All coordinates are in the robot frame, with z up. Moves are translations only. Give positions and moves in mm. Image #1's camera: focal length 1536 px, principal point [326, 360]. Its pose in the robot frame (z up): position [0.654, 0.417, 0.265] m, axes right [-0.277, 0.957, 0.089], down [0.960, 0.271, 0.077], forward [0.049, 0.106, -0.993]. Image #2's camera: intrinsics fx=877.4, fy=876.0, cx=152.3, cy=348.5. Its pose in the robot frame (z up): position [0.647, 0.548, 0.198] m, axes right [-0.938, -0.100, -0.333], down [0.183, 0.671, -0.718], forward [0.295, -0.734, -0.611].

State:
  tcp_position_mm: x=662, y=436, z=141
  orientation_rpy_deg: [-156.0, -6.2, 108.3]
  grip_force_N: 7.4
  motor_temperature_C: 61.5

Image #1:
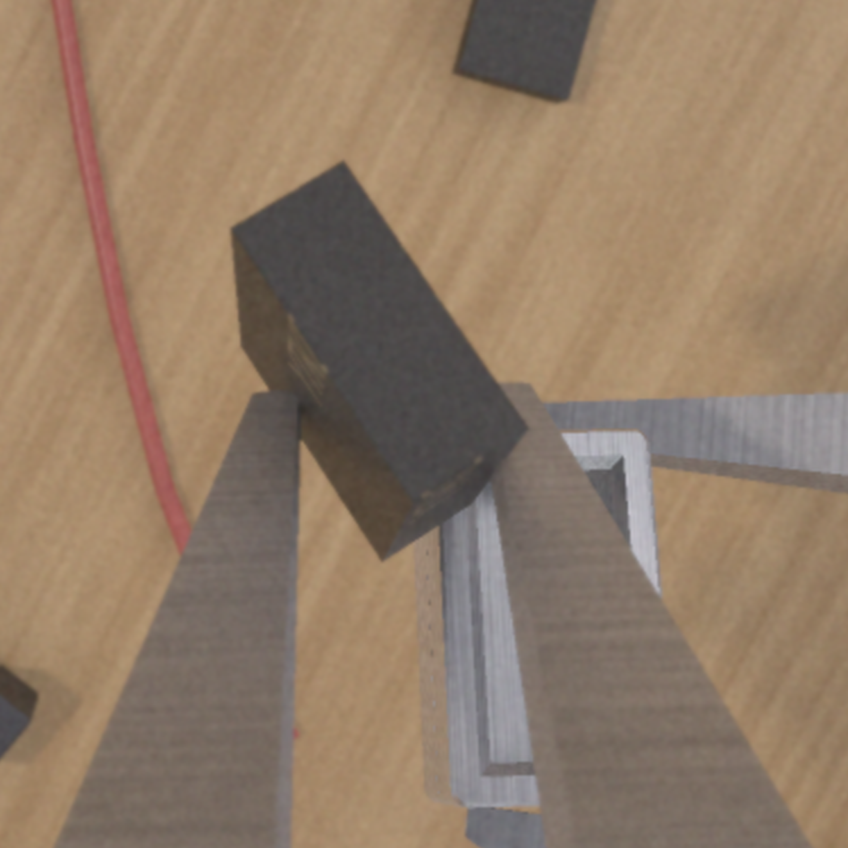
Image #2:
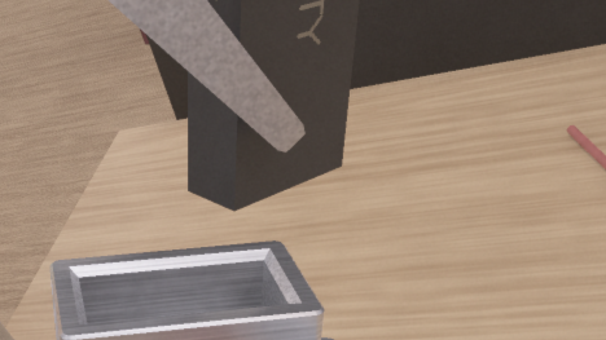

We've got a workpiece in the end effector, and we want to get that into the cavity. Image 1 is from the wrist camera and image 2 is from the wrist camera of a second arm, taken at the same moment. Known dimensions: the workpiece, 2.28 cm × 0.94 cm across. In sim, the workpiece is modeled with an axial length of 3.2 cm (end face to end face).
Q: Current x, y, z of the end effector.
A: x=662, y=436, z=141

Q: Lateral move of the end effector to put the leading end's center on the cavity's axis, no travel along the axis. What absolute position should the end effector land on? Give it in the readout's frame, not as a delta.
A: x=671, y=457, z=147
